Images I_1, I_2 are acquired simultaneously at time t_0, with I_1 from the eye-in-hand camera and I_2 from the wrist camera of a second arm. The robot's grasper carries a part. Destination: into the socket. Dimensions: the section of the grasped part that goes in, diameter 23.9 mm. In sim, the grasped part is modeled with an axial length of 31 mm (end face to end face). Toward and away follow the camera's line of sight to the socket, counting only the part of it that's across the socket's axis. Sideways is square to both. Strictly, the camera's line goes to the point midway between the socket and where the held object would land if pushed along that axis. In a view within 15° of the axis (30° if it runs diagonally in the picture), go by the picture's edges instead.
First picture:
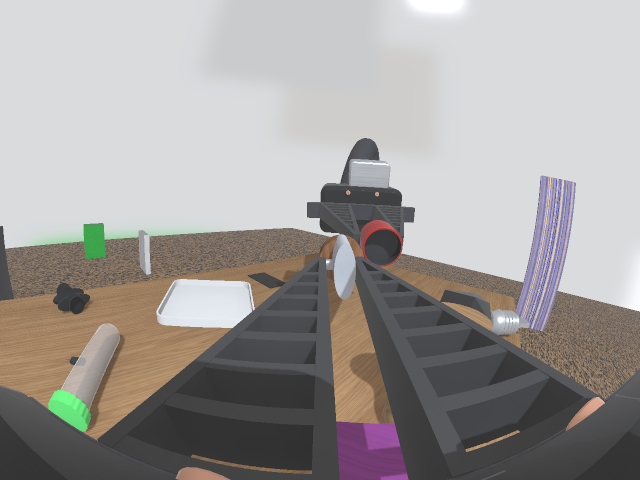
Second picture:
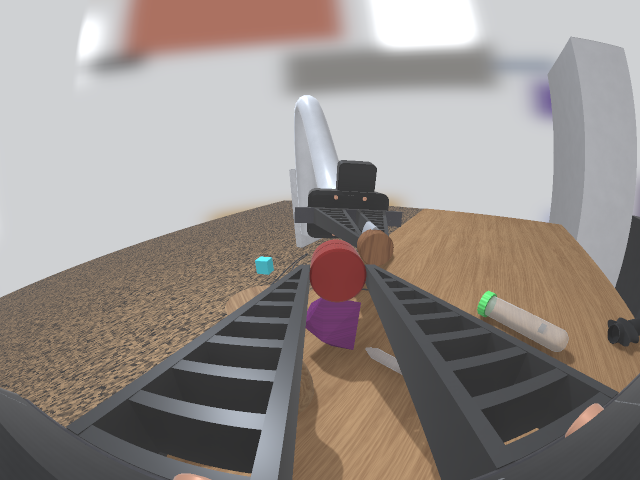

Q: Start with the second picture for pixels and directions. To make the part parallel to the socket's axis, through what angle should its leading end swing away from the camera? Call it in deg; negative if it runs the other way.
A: -5

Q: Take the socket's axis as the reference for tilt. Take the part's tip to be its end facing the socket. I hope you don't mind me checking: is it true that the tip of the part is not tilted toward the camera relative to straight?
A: Yes

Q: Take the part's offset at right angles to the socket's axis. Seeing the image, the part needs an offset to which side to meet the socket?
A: The left

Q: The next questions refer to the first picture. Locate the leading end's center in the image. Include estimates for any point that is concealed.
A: [340, 254]

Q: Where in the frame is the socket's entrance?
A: [382, 247]

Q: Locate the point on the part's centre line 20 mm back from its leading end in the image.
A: [343, 265]

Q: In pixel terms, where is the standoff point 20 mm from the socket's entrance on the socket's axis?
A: [388, 257]

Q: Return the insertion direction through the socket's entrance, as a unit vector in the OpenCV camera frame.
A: [0.05, -0.28, 0.96]

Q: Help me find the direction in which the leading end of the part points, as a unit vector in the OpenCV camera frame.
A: [0.00, -0.22, 0.98]

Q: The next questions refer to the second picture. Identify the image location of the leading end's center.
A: [377, 250]

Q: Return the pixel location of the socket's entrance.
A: [335, 263]

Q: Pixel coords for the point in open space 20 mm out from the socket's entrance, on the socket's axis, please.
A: [333, 254]

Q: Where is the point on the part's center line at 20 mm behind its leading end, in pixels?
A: [370, 242]

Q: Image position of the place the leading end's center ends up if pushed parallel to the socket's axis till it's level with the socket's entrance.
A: [385, 259]

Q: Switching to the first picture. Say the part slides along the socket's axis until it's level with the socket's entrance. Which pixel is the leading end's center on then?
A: [339, 242]
